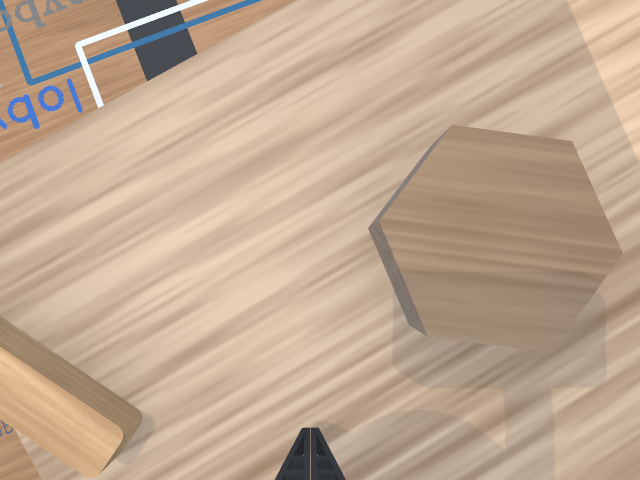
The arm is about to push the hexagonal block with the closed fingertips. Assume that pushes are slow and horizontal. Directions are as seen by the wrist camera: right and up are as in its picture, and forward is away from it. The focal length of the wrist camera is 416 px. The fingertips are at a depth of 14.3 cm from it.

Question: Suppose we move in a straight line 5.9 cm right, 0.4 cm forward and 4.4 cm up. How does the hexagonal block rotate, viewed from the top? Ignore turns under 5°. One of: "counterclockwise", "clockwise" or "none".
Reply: counterclockwise

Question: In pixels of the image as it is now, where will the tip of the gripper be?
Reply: (479, 304)

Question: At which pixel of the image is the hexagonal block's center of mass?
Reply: (484, 239)

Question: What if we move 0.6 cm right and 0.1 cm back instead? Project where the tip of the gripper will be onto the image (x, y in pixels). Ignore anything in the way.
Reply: (326, 436)

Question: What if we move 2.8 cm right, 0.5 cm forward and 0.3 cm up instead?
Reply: (388, 421)

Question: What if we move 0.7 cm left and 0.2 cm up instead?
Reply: (288, 428)

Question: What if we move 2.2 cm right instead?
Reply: (373, 435)

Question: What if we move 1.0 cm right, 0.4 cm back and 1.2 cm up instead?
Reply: (341, 404)

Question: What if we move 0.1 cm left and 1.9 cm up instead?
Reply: (308, 380)
